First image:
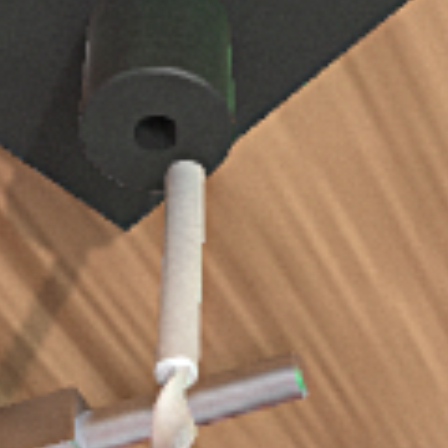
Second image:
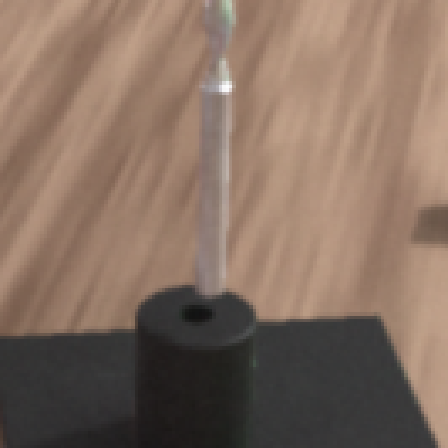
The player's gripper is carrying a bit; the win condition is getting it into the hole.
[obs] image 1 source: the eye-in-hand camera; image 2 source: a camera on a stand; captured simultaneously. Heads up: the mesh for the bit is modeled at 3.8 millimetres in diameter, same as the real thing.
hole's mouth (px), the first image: (156, 133)
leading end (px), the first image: (185, 173)
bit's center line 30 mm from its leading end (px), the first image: (175, 381)
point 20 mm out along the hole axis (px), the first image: (153, 261)
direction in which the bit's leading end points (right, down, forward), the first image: [0.04, -0.72, 0.69]
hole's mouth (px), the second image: (196, 314)
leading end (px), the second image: (209, 292)
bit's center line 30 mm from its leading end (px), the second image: (216, 78)
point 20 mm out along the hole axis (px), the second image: (200, 180)
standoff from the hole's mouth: 5.1 mm
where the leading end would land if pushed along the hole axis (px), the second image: (208, 325)
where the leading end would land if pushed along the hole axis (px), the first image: (185, 143)
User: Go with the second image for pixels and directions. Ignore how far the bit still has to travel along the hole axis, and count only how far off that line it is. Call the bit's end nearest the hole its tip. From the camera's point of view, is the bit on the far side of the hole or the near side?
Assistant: The near side
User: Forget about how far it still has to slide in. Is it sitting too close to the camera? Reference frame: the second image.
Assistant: Yes
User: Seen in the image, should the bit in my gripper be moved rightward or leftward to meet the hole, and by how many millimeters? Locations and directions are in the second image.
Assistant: Leftward, 1.7 mm
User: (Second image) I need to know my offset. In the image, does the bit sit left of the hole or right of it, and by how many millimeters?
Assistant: Right of it, 1.7 mm
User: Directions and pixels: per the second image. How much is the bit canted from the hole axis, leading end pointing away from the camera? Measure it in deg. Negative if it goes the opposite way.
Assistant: -2.6
